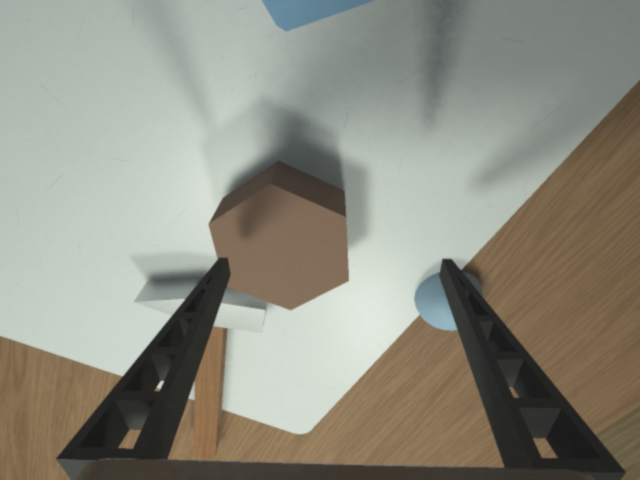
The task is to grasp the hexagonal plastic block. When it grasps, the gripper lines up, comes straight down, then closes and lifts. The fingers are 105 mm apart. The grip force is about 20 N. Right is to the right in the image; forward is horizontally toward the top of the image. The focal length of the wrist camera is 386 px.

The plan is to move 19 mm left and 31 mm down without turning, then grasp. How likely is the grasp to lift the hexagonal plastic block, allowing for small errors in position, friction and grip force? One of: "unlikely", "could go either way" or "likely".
likely

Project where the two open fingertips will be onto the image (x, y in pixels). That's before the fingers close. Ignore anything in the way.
(209, 232) and (394, 232)

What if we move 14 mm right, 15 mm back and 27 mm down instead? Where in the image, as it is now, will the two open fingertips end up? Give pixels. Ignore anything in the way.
(266, 259) and (449, 260)

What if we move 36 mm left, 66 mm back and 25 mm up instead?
(168, 390) and (362, 393)

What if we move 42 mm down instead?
(245, 223) and (424, 224)

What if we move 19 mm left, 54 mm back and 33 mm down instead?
(222, 301) and (384, 303)
